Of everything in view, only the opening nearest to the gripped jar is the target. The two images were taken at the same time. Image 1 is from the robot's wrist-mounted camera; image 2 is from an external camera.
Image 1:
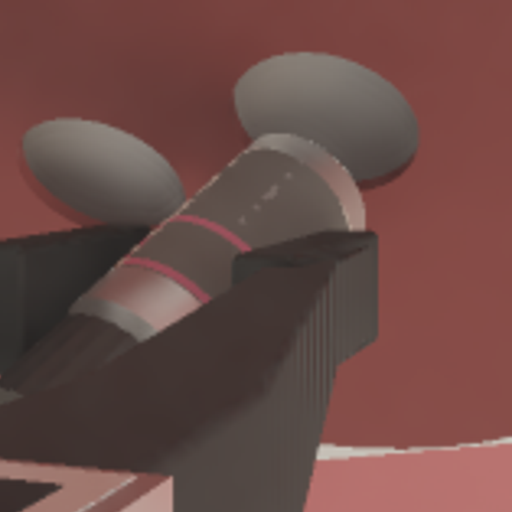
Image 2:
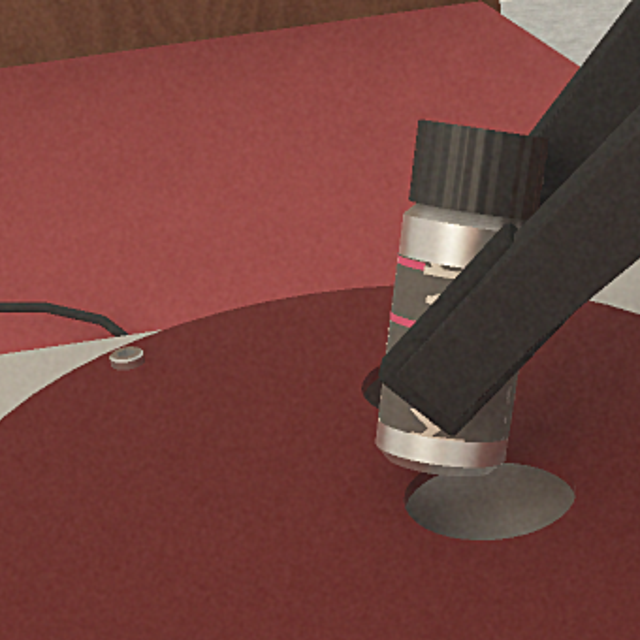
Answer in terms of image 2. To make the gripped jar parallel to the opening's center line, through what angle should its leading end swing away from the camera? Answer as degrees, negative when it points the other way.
17

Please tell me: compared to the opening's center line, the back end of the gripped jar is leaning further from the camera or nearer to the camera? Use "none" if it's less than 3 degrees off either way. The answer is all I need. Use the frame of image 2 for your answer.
further

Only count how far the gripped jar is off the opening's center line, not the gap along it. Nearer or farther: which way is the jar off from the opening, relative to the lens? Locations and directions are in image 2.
Farther

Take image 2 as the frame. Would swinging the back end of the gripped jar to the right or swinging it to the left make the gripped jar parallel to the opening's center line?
left

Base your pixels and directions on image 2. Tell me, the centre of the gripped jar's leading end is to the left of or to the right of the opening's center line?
left

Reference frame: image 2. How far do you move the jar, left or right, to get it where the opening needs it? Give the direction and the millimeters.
7.8 mm right
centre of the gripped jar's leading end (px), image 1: (311, 187)
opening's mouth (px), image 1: (324, 127)
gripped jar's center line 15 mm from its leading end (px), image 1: (250, 249)
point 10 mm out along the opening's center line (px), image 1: (307, 178)
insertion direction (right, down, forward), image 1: [0.16, -0.68, 0.71]
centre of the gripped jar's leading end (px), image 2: (438, 462)
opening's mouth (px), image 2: (489, 493)
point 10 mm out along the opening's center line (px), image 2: (485, 438)
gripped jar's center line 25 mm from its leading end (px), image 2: (459, 307)
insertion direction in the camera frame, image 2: [0.06, 0.83, 0.56]
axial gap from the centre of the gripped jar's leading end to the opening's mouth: 4.2 mm
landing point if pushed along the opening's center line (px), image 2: (440, 485)
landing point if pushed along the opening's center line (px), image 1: (317, 166)
